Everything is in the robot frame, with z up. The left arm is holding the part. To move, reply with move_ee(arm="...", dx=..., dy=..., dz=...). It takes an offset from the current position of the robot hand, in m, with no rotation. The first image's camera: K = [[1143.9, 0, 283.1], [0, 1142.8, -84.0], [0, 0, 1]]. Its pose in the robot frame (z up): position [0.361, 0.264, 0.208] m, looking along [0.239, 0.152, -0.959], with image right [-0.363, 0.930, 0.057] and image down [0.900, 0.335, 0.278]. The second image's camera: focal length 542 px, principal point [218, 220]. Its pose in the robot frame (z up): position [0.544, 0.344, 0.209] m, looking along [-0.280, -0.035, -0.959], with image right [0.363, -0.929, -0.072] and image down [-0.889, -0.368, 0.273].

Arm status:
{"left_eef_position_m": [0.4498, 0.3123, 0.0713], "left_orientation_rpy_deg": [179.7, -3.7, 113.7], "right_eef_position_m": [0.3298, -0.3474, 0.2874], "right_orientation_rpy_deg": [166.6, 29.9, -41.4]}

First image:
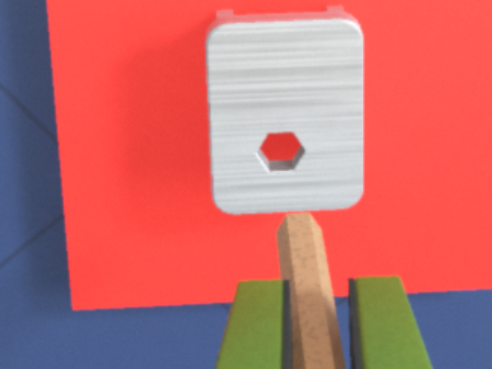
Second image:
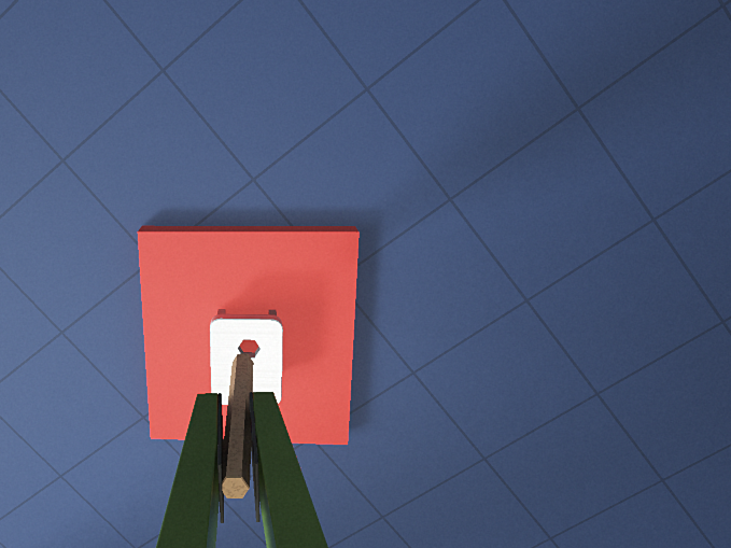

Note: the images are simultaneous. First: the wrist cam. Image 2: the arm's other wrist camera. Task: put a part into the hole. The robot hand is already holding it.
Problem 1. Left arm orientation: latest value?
[179.7, -3.7, 113.7]
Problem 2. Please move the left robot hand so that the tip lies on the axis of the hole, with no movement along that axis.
move_ee(arm="left", dx=-0.0038, dy=-0.0035, dz=0.0000)
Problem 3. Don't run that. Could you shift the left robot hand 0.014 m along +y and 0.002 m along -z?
move_ee(arm="left", dx=0.0000, dy=0.0140, dz=-0.0020)
